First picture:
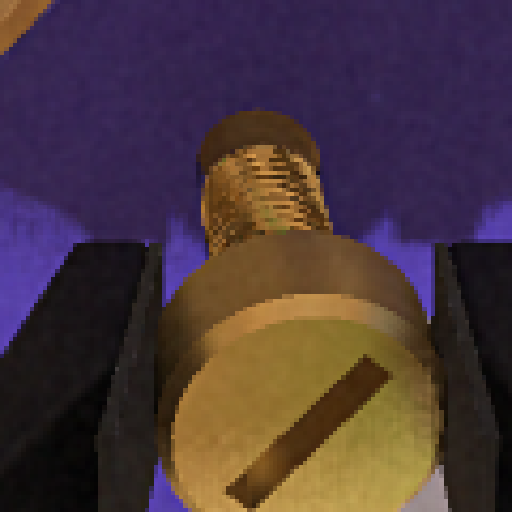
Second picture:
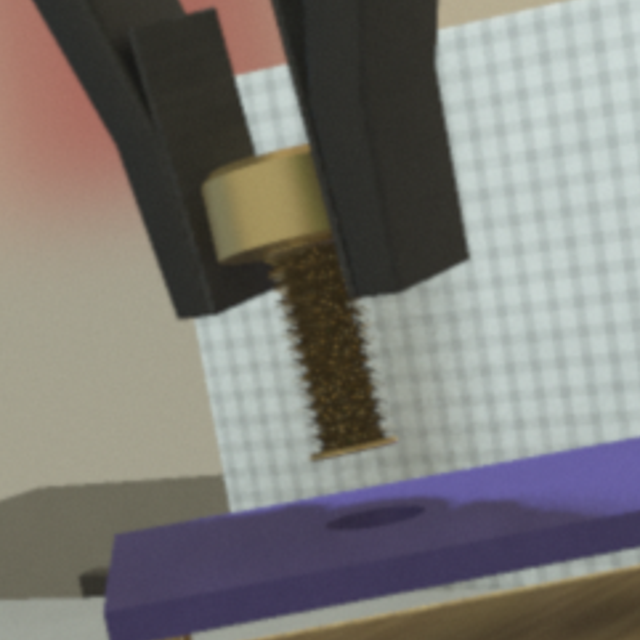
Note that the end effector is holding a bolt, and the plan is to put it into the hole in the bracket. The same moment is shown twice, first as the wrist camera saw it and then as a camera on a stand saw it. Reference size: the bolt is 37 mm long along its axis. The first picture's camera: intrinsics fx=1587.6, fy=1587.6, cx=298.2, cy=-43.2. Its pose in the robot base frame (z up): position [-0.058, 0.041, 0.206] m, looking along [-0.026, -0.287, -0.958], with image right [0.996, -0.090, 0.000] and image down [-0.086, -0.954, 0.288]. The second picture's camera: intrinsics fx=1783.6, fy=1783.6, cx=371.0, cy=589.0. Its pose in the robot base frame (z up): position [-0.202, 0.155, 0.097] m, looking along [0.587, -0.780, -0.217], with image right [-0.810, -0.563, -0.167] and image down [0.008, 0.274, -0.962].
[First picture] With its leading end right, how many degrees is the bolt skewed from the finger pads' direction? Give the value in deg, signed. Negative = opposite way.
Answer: -7
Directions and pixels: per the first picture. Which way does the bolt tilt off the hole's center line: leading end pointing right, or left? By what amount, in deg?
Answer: Left, 7 degrees
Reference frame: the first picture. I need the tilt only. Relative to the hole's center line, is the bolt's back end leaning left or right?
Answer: Right
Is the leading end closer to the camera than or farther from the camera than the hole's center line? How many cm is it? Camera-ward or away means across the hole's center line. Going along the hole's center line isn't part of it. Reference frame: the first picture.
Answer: Closer, 0.1 cm
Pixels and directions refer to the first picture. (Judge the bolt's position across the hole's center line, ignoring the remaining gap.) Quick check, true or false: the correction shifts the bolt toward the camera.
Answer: False
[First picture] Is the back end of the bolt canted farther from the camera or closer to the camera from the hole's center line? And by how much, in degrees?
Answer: Farther, 3 degrees
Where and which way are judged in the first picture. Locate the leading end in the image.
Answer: (260, 195)
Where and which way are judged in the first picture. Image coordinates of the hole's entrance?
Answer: (258, 168)
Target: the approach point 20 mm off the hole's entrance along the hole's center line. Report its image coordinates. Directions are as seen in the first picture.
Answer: (252, 260)
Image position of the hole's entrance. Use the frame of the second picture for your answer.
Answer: (374, 517)
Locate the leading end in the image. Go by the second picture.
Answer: (354, 452)
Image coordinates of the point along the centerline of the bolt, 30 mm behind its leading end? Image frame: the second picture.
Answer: (302, 217)
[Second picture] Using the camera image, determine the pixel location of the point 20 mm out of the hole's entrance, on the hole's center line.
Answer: (348, 363)
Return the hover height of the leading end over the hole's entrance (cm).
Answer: 0.9 cm
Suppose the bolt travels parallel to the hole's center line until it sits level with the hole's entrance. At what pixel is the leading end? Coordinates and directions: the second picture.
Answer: (366, 519)
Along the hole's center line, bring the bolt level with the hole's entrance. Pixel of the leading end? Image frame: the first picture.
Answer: (262, 158)
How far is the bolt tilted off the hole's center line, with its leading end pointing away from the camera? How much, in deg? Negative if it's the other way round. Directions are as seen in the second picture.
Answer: -7
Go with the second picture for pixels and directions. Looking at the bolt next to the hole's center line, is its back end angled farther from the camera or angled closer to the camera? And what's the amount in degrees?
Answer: Farther, 7 degrees
